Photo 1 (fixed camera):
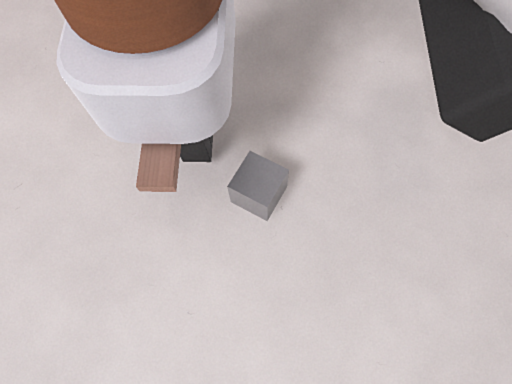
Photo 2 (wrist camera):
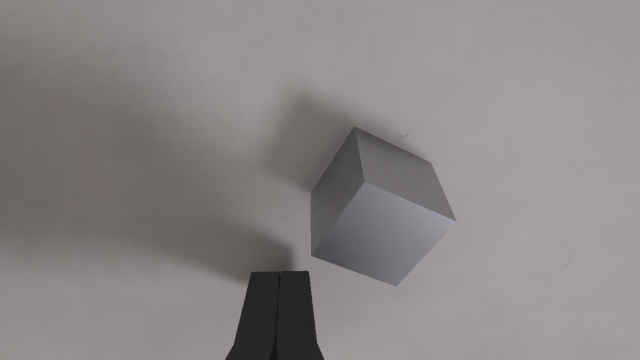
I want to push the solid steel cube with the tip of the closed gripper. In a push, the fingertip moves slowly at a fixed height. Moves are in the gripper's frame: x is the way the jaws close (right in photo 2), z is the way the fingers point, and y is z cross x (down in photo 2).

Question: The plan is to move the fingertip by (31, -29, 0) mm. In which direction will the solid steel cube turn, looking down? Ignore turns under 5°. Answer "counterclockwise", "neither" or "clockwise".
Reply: counterclockwise

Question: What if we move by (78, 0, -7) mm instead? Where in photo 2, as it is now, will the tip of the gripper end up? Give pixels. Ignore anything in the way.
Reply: (533, 303)

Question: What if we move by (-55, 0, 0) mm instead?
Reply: (108, 293)

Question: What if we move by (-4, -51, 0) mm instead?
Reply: (254, 153)

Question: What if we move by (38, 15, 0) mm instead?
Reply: (396, 317)

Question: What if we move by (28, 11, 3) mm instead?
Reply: (366, 303)
